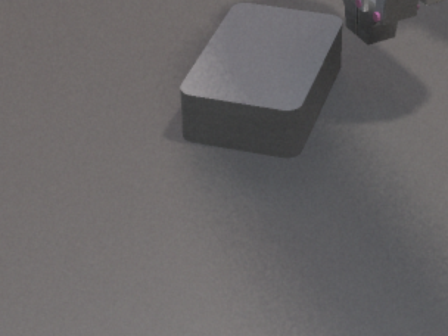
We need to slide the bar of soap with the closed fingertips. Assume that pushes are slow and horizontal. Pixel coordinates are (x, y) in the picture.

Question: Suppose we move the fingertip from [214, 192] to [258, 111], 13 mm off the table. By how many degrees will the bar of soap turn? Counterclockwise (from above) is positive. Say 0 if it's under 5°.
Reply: 0
